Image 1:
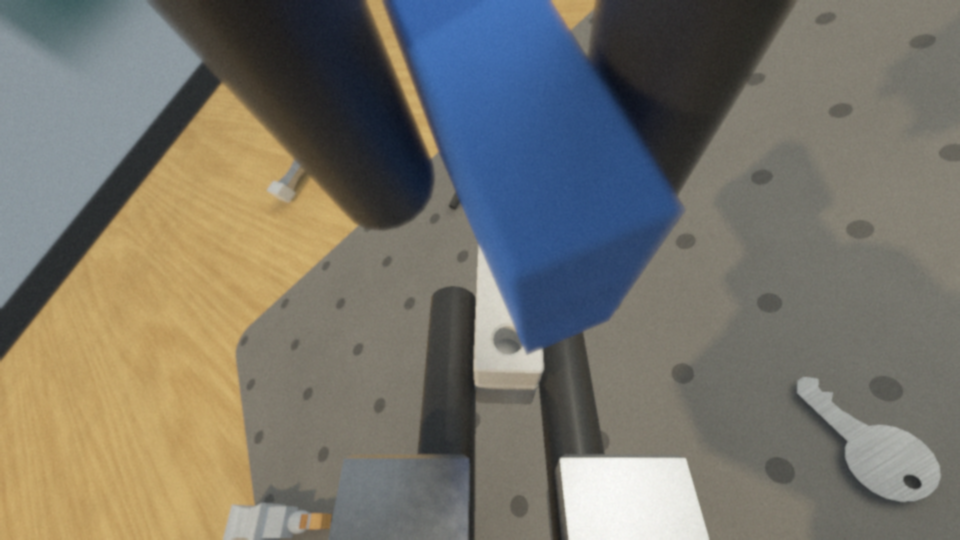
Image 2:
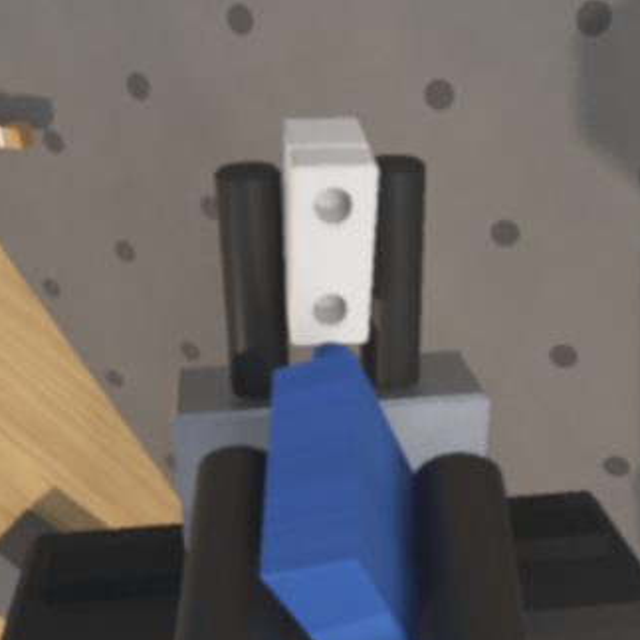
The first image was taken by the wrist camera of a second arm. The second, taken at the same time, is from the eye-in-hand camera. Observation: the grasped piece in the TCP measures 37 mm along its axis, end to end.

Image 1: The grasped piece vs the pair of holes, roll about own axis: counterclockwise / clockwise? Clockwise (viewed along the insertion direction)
Counterclockwise

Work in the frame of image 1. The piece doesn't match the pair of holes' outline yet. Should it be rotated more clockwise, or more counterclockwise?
It should be rotated more clockwise.

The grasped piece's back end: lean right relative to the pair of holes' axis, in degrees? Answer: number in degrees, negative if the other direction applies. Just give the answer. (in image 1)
-5

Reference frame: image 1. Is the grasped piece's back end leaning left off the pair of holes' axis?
Yes

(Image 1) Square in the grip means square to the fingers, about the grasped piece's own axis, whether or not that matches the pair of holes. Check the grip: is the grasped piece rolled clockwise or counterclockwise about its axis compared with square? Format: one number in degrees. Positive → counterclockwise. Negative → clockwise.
+23

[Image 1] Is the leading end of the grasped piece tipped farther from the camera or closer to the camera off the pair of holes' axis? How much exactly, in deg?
Farther, 14 deg

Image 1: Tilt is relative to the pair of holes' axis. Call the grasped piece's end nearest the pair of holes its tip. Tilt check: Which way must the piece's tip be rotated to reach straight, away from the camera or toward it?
The tip must be rotated 14° toward the camera.

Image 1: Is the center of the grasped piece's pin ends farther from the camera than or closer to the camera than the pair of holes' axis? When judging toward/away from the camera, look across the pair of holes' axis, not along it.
Closer

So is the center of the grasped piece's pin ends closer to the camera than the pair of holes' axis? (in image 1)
Yes
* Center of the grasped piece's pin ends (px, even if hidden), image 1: (517, 247)
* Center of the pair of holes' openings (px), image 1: (508, 297)
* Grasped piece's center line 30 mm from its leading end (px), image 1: (500, 110)
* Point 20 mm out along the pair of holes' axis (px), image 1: (514, 240)
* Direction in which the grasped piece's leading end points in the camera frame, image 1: [0.12, 0.32, 0.94]
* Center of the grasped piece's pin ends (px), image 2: (354, 395)
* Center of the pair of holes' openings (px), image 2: (332, 261)
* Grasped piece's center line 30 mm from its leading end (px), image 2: (357, 586)
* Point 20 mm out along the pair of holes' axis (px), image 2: (349, 325)
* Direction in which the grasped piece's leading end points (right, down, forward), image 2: [0.02, -0.76, 0.66]
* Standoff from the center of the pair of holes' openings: 27.6 mm
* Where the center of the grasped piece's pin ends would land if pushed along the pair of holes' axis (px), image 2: (331, 298)
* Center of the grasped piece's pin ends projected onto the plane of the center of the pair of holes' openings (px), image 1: (508, 327)

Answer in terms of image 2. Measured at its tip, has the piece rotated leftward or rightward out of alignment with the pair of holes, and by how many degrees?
Rightward, 9°
